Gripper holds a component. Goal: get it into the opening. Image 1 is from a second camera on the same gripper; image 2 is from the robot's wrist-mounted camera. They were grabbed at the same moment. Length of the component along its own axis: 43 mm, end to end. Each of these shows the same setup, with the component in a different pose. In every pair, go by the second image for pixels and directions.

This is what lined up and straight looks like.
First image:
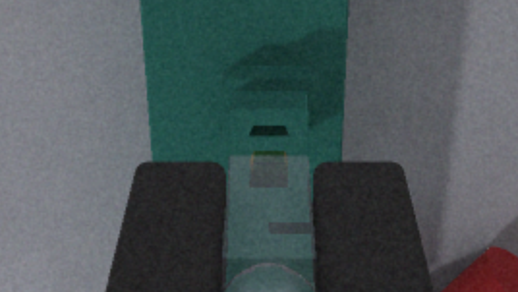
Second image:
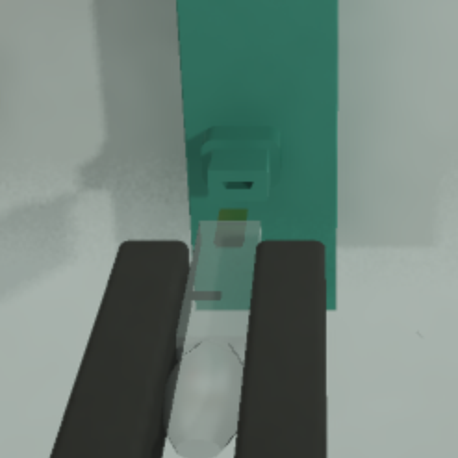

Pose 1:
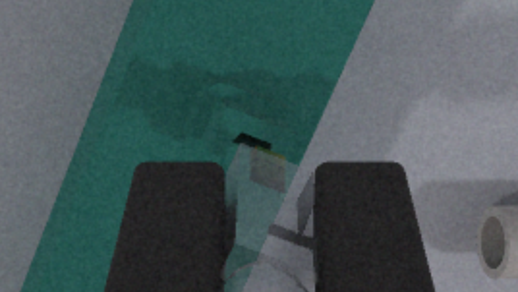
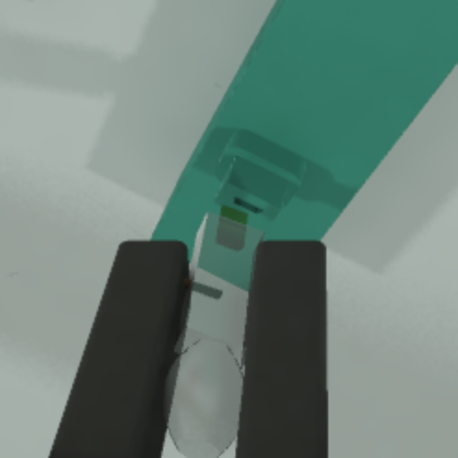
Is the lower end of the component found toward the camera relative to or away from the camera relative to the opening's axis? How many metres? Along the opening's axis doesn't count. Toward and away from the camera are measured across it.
0.000 m

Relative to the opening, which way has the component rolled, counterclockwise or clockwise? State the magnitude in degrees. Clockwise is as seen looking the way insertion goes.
counterclockwise, 2°

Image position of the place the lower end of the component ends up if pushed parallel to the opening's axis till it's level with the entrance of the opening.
[237, 200]

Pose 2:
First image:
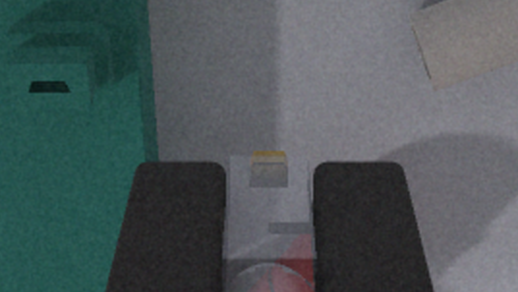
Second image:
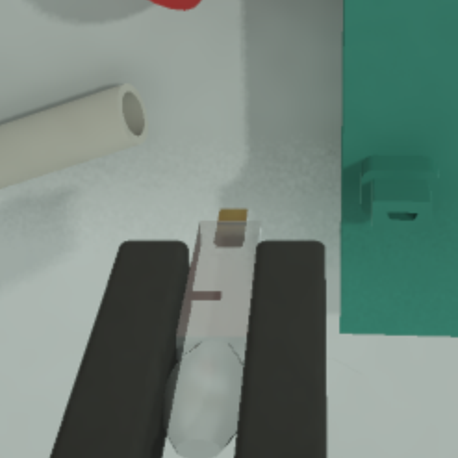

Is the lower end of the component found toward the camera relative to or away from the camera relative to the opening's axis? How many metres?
toward, 0.005 m

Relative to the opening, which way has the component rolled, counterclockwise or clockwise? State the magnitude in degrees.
0°

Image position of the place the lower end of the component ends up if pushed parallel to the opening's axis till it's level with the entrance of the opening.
[239, 182]

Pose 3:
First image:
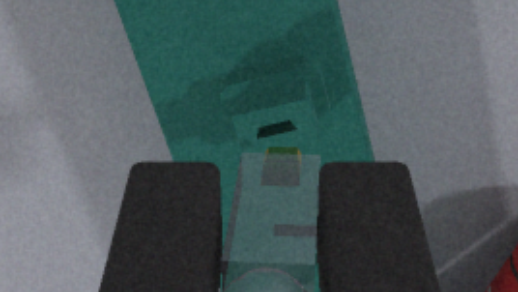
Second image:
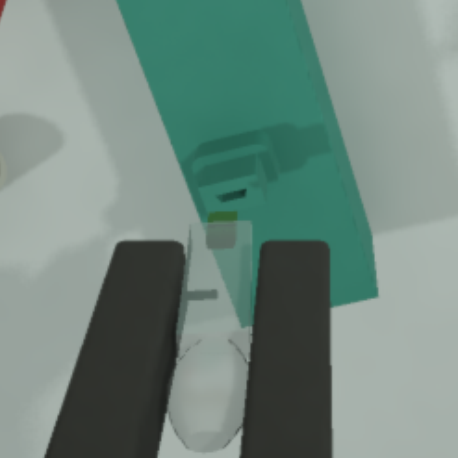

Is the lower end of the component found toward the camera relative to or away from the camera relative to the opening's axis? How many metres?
0.000 m

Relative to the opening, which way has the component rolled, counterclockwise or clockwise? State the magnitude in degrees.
clockwise, 15°

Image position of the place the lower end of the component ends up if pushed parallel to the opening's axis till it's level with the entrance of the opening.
[226, 193]
